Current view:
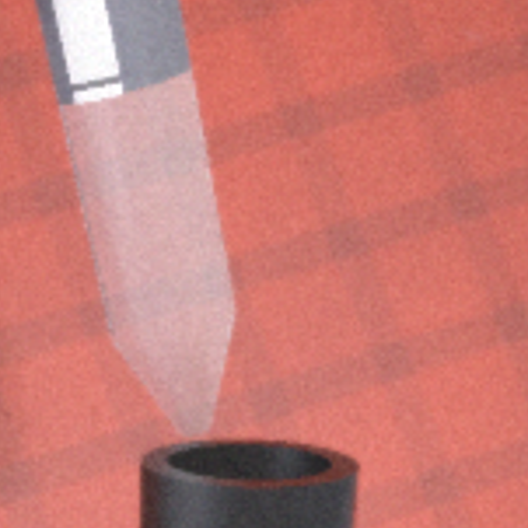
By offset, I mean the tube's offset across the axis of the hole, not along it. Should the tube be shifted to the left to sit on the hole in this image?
No
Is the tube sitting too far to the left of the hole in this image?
Yes
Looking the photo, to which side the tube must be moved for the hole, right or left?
Right
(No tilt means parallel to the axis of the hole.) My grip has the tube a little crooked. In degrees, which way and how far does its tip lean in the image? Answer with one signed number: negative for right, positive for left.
-13°
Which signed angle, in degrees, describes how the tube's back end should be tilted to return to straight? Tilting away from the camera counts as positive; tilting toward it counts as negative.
+7°
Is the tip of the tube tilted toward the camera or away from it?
away
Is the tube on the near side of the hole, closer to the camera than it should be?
No
